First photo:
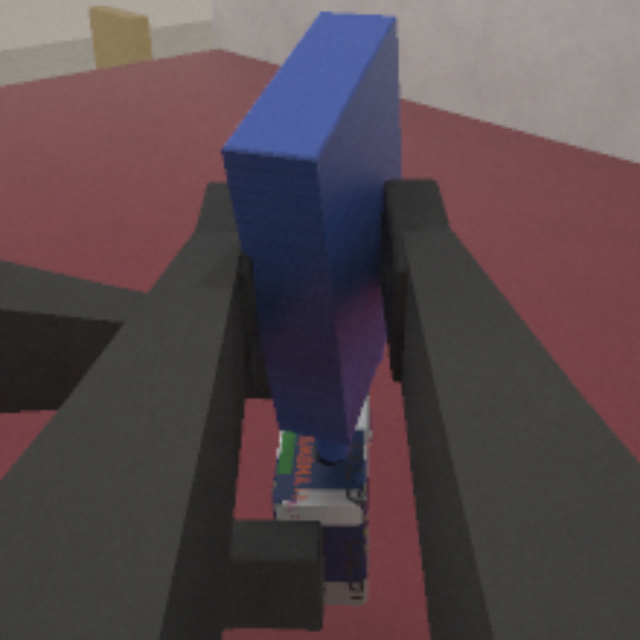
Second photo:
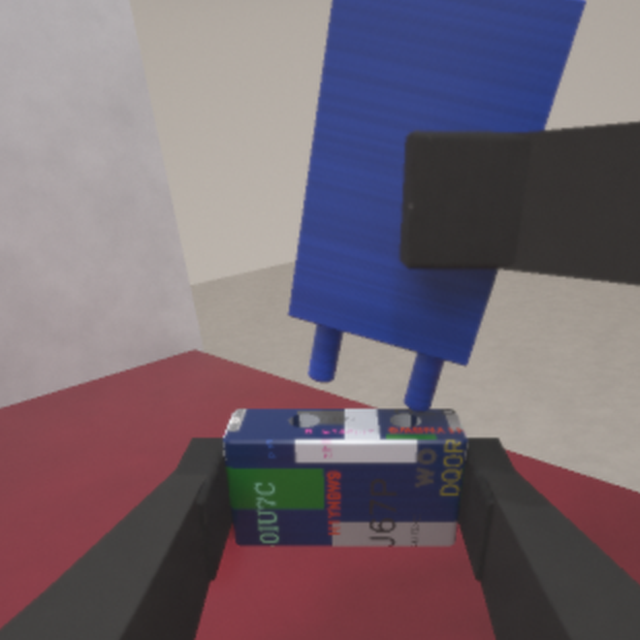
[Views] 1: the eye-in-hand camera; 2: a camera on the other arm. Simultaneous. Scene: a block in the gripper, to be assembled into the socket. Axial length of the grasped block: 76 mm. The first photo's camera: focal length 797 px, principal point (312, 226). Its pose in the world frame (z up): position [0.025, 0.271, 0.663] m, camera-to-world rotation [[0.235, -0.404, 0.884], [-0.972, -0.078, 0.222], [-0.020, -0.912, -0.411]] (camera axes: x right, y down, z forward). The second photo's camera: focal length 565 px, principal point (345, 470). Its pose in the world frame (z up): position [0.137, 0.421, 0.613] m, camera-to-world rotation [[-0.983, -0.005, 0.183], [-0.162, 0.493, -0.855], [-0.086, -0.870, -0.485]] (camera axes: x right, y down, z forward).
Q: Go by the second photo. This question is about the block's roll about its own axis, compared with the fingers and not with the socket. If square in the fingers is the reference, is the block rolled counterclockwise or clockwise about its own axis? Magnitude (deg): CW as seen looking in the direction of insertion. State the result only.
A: 19 deg clockwise
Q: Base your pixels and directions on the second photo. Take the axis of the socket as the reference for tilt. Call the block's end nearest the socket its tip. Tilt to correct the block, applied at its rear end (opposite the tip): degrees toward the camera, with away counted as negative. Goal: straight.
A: -2°
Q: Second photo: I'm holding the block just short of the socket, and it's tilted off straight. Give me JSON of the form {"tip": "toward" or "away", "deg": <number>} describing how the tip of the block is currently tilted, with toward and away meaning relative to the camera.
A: {"tip": "away", "deg": 2}
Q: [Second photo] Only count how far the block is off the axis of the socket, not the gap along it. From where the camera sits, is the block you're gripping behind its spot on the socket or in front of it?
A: Behind
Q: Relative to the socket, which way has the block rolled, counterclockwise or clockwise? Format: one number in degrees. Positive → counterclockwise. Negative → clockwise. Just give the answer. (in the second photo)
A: -16
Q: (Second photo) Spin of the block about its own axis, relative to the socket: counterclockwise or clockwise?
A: clockwise
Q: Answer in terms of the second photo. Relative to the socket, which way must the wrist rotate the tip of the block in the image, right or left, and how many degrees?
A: Right, 11 degrees
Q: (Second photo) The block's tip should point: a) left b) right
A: b
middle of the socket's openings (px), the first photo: (332, 410)
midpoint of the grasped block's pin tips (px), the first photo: (352, 401)
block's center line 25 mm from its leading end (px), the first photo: (343, 316)
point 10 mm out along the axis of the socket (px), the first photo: (331, 373)
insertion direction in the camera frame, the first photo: [0.05, 0.87, 0.49]
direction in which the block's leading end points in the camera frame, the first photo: [0.10, 0.76, 0.64]
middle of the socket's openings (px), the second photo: (354, 420)
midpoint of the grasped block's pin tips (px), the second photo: (368, 392)
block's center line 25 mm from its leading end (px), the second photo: (392, 287)
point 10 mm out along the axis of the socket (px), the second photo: (355, 380)
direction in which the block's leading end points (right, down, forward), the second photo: [-0.19, 0.83, 0.53]
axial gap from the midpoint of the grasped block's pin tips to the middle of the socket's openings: 5.4 mm
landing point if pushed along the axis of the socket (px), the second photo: (367, 412)
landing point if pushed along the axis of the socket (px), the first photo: (352, 420)
